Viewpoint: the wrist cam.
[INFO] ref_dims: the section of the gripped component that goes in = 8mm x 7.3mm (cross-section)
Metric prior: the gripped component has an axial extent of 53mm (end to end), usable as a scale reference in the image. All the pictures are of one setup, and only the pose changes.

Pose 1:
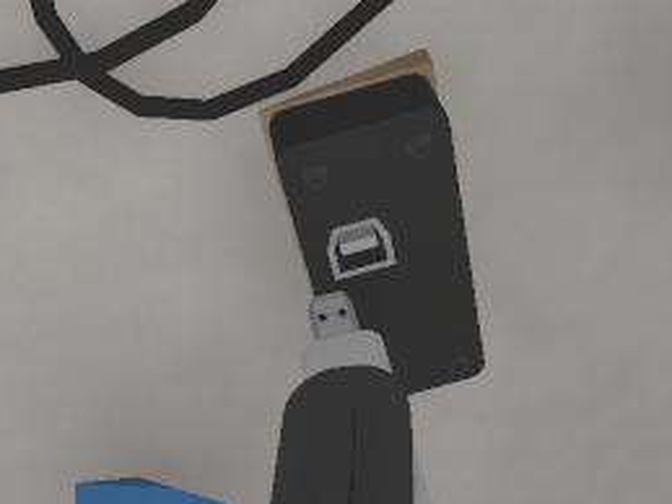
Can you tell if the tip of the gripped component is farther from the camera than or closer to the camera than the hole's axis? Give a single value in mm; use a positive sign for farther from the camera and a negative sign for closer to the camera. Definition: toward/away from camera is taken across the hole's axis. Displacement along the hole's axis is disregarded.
9
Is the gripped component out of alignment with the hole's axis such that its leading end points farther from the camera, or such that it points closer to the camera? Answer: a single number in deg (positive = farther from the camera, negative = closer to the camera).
-4
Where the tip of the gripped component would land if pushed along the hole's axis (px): (328, 302)
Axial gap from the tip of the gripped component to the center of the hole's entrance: 2 mm

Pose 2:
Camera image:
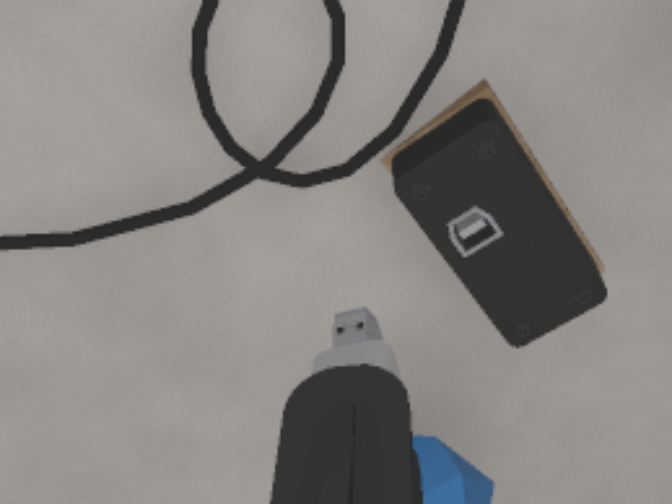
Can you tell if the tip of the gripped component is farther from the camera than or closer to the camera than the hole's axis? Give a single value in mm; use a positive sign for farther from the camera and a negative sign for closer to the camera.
-19
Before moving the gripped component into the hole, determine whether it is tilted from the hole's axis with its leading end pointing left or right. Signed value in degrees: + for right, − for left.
1
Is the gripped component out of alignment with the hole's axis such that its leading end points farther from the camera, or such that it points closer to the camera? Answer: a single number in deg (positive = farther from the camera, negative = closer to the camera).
-1
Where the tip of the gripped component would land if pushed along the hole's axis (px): (350, 178)
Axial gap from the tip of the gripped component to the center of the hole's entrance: 59 mm

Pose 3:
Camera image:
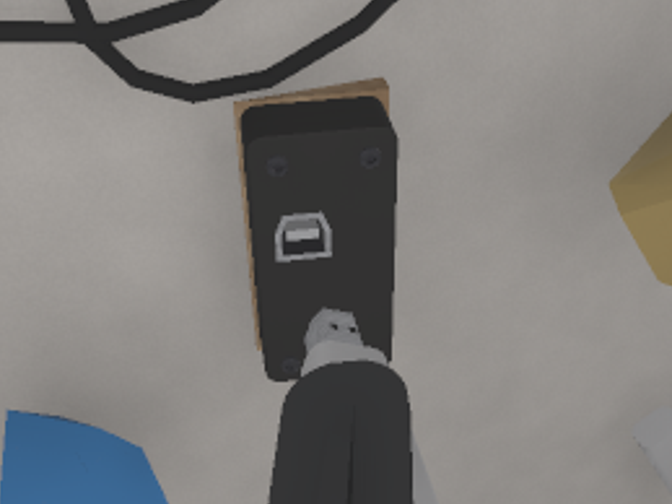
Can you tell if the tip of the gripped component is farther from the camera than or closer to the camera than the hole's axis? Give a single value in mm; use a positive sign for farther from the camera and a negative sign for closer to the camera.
4
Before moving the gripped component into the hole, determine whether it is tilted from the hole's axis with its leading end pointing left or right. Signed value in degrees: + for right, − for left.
-2
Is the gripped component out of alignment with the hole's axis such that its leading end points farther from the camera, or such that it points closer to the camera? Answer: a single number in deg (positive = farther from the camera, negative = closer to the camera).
3
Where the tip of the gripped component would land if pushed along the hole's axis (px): (311, 250)
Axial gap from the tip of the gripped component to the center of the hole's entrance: 25 mm

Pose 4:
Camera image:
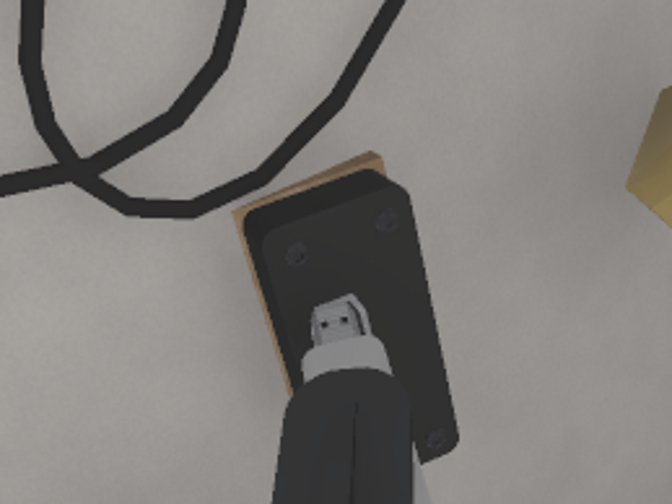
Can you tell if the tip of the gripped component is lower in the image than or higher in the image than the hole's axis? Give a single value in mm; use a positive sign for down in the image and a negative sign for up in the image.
-2
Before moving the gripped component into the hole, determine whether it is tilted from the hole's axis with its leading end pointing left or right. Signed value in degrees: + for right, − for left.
10
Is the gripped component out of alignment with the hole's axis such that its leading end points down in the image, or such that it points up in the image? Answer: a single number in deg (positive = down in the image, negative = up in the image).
-15
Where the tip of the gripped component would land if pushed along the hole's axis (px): (328, 314)
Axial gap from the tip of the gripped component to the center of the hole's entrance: 2 mm

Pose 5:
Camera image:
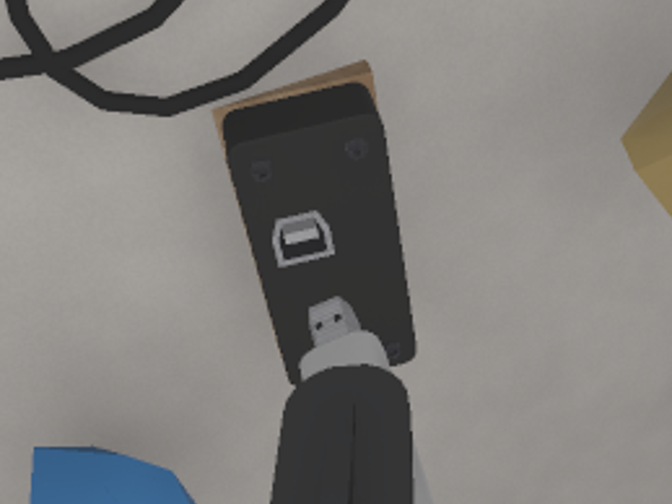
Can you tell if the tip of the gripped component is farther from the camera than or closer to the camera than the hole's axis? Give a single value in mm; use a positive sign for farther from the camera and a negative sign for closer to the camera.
5
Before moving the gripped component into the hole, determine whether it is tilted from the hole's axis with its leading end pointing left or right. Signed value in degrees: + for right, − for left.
-1
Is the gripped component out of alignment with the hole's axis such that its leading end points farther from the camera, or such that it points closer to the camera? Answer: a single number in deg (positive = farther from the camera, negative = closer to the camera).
-2
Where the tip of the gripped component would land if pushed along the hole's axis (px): (316, 258)
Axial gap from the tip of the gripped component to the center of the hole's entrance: 18 mm

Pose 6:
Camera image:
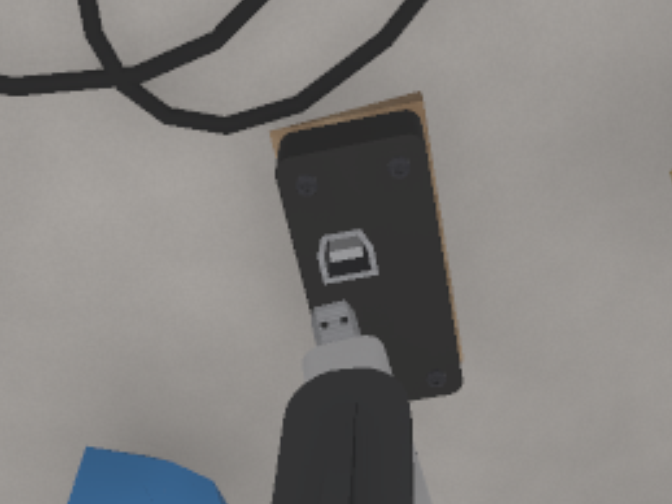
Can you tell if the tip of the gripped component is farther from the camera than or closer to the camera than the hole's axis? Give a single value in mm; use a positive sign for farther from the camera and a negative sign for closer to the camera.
2
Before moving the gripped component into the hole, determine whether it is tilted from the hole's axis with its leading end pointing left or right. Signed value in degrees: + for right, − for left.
-9
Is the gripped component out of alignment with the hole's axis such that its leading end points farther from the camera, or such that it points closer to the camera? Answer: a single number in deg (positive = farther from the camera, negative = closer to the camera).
-6
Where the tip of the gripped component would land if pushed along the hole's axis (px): (333, 265)
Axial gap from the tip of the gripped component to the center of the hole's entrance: 20 mm

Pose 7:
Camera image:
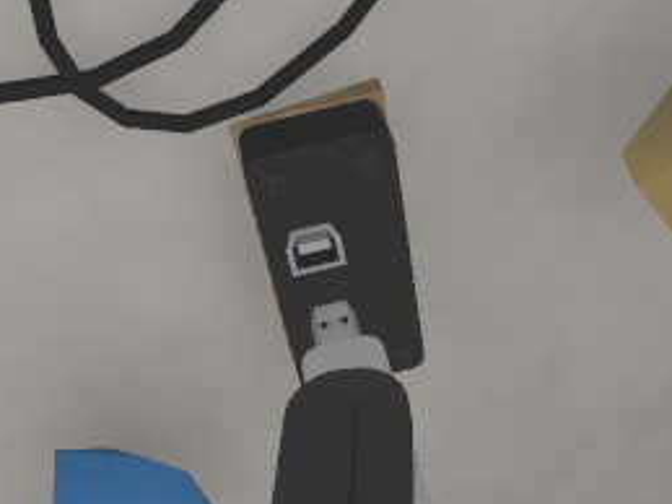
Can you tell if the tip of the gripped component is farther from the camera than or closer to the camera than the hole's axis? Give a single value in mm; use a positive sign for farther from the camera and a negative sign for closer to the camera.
0
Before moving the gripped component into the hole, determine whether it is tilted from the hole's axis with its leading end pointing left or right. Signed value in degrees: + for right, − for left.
0
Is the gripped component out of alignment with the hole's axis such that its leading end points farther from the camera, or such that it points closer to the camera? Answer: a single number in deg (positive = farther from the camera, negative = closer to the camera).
0
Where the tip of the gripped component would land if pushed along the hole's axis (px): (314, 249)
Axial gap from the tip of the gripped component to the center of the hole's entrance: 23 mm
